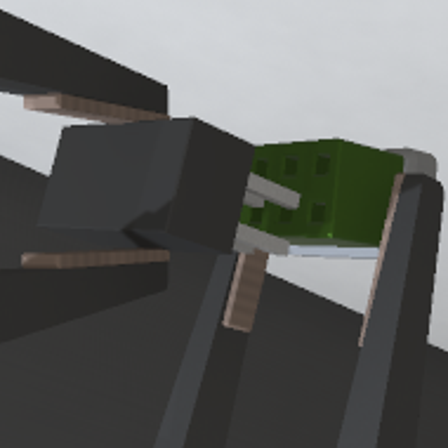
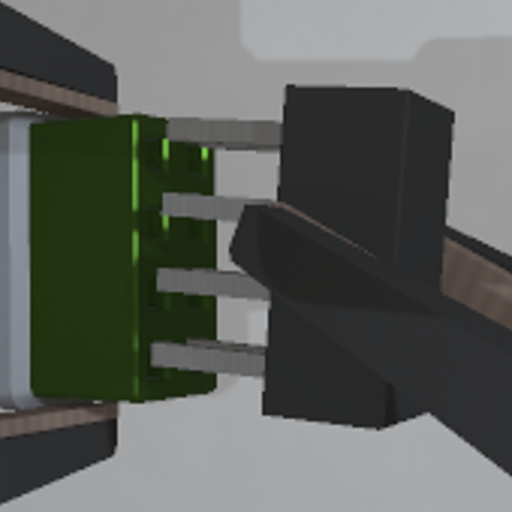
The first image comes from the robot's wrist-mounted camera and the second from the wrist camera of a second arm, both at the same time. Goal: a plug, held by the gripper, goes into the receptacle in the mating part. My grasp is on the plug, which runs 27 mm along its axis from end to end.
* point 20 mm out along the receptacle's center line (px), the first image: x=175, y=170
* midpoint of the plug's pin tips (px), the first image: x=238, y=223
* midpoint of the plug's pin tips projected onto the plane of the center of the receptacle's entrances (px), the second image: x=144, y=243
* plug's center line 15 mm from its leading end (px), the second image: x=308, y=252
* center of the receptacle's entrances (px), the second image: x=179, y=259
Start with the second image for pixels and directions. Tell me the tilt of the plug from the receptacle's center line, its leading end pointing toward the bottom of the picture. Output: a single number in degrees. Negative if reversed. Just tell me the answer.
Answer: -5
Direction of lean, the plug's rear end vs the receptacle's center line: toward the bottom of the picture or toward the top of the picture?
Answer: down
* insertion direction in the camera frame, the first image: [0.72, 0.14, 0.68]
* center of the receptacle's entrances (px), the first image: x=271, y=189
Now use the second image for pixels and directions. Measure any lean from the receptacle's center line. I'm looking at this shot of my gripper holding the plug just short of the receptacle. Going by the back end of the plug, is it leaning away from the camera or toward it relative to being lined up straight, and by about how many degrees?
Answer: Away from the camera, 8°
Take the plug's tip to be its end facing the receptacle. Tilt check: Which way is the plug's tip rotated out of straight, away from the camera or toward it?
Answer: The tip is rotated 8° toward the camera.
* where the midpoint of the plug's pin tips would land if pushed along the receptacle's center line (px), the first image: x=261, y=226
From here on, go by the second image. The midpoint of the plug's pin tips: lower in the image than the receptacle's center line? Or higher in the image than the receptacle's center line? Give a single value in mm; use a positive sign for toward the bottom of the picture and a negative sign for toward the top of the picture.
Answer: -1.8
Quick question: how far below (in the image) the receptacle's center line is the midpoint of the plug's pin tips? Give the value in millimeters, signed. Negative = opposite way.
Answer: -1.8
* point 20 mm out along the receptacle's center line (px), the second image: x=329, y=256
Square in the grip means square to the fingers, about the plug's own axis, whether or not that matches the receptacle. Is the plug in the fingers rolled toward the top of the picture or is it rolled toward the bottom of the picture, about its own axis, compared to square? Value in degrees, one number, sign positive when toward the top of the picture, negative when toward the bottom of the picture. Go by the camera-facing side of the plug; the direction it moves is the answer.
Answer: 1
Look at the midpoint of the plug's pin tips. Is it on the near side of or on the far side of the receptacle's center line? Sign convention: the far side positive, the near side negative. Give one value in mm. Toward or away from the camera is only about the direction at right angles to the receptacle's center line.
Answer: -6.5
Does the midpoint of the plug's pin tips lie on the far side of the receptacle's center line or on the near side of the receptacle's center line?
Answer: near side
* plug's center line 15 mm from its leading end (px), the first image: x=171, y=197
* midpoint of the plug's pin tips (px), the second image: x=182, y=242
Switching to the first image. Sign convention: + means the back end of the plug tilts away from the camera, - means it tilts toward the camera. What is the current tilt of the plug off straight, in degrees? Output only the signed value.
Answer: -4
